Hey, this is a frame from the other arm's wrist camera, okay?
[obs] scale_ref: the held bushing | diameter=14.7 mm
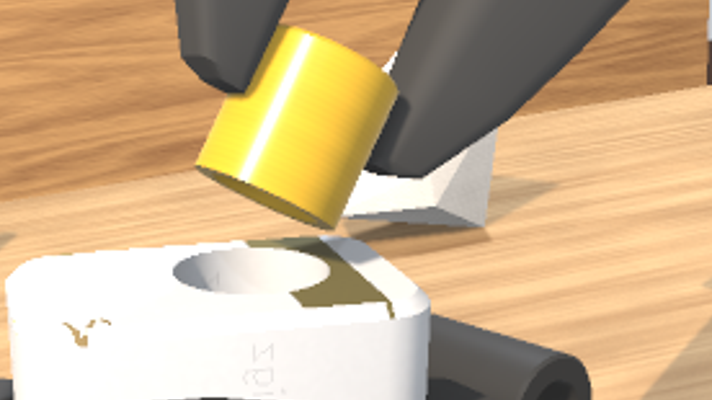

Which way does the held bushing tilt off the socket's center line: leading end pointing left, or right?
left
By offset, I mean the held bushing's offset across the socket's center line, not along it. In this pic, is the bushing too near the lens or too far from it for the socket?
Too far
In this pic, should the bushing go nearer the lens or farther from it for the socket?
Nearer
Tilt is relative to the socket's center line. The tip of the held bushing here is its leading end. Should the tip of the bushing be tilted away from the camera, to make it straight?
Yes
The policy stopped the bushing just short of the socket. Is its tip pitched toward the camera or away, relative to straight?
Its tip is pitched toward the camera.
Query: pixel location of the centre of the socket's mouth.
[250, 269]
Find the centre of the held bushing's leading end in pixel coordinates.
[264, 198]
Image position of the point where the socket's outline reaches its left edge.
[172, 269]
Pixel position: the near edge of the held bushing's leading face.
[276, 195]
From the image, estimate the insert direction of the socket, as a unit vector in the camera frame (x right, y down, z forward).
[0.01, 0.94, 0.34]
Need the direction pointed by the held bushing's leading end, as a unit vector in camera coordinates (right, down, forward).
[-0.42, 0.91, 0.01]
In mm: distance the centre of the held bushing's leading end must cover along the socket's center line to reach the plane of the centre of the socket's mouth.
6.5 mm
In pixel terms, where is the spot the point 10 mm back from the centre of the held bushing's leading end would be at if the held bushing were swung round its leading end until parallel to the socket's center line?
[264, 93]
